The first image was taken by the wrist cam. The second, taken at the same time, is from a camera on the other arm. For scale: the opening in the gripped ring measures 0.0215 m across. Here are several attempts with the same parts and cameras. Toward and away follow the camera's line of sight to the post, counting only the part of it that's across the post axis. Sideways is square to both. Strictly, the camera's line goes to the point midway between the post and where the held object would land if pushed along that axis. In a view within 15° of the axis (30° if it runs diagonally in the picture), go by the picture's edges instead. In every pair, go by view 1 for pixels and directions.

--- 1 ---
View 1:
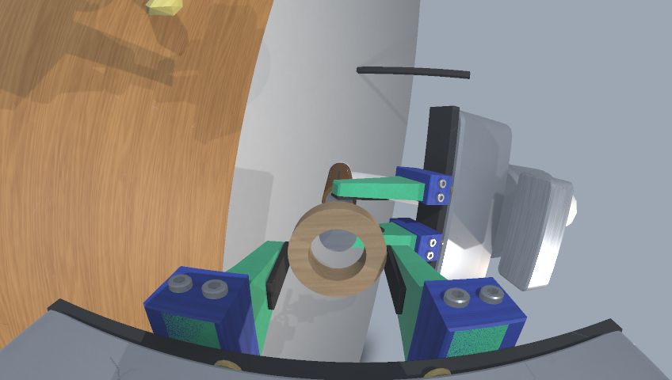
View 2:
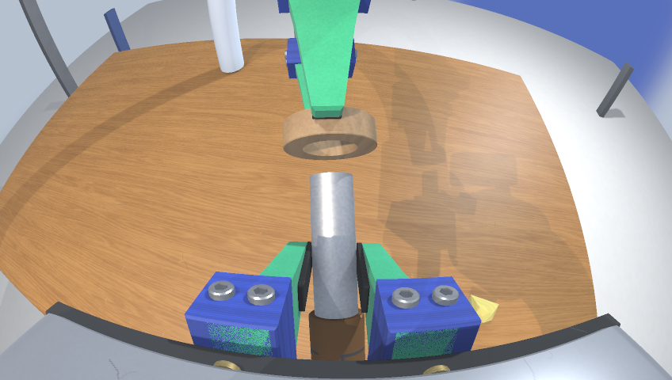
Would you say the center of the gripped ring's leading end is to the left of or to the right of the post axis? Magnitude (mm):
0 mm
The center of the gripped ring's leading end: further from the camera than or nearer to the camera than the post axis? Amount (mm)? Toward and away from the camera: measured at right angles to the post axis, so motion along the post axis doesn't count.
0 mm
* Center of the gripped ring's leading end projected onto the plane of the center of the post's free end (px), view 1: (337, 234)
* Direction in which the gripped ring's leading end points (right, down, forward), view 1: [0.02, -0.23, 0.97]

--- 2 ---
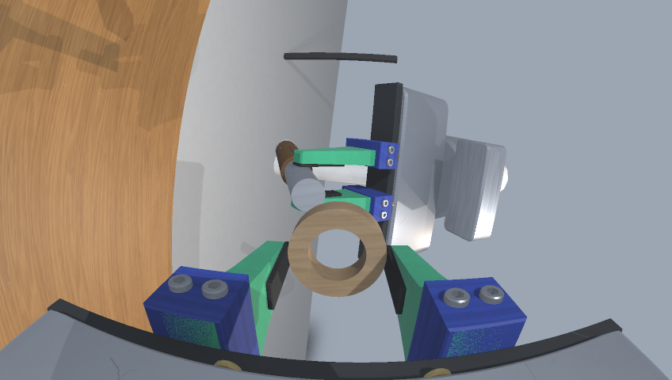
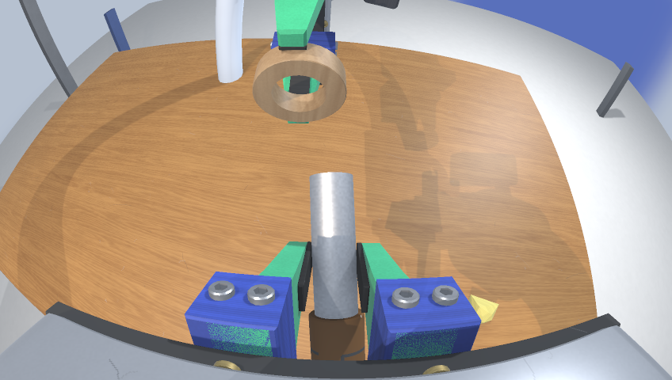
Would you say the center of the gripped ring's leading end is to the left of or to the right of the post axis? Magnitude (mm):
1 mm right
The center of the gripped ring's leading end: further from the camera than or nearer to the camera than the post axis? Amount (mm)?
14 mm further
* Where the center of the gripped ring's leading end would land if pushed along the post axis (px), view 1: (322, 217)
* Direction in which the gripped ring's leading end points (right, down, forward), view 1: [0.02, -0.23, 0.97]

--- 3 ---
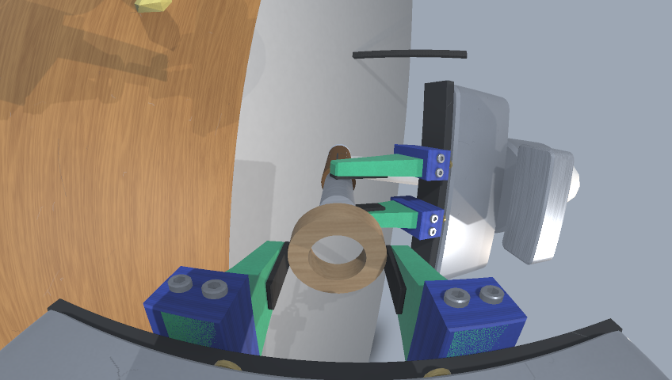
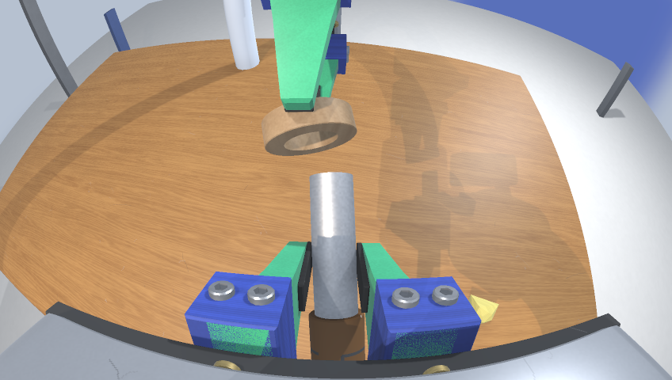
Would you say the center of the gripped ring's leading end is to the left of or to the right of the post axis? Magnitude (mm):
0 mm
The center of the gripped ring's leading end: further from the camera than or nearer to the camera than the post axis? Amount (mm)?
7 mm further
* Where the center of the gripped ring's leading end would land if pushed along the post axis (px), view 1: (337, 229)
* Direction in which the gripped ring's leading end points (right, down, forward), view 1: [0.01, -0.42, 0.91]
